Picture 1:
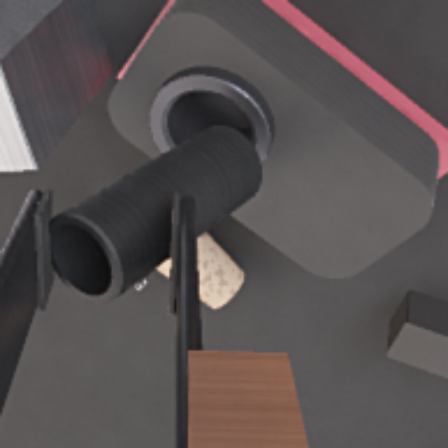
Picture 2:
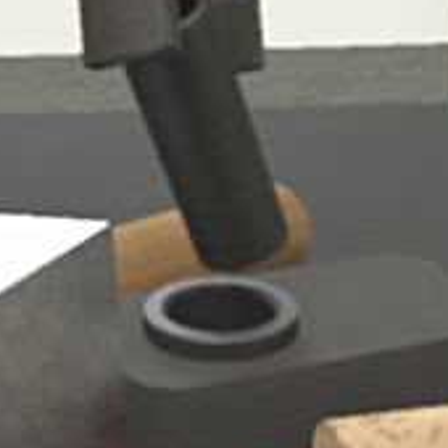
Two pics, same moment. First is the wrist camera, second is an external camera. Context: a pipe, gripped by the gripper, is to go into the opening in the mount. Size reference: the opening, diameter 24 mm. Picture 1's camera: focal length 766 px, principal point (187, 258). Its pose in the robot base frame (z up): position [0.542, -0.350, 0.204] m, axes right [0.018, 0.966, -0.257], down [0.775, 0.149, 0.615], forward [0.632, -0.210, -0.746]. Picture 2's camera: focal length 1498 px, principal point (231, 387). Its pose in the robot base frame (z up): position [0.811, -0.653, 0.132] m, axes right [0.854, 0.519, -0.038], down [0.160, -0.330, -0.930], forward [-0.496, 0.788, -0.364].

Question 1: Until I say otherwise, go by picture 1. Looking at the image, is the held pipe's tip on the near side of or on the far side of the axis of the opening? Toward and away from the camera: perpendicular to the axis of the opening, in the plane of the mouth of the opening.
Near side
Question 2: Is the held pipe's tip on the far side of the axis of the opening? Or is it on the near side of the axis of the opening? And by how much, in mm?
3.0 mm to the near side
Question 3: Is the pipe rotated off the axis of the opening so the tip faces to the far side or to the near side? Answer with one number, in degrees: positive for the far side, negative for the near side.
4
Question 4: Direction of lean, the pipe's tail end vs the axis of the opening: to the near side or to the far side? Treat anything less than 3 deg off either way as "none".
Near side
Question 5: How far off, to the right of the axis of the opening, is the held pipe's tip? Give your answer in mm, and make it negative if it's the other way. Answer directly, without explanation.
8.1
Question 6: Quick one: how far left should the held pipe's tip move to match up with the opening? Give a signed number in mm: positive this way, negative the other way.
8.1
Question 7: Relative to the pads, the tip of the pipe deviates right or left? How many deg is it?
36 deg right
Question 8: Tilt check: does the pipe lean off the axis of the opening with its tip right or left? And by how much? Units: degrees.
20 deg right
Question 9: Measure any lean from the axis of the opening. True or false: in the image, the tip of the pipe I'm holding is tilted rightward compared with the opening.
True
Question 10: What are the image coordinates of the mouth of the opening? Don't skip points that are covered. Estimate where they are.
(208, 133)
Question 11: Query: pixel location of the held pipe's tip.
(226, 165)
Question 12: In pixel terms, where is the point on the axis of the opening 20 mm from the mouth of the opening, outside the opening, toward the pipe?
(184, 178)
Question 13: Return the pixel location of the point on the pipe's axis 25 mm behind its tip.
(167, 203)
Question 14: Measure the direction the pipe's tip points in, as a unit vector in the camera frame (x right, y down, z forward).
[0.58, -0.44, 0.68]
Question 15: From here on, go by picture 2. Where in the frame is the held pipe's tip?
(243, 243)
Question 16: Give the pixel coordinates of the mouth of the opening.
(221, 307)
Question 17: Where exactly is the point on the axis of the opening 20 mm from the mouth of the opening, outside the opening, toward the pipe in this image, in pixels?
(221, 220)
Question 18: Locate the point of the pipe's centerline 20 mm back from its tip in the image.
(214, 165)
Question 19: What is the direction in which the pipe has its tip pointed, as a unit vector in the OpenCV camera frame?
[0.30, 0.77, 0.57]
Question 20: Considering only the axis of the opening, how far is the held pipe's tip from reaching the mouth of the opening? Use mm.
11.9 mm
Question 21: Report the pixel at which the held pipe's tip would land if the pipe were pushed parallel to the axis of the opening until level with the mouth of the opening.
(242, 293)
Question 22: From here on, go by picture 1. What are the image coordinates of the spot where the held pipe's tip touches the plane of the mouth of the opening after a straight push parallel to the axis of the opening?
(239, 138)
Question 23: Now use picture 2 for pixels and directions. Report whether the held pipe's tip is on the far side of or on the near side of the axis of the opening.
Far side
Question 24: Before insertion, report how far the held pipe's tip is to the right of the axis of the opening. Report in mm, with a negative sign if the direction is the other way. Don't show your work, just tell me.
4.7
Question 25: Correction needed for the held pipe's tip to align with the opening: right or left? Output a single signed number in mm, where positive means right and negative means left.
-4.7
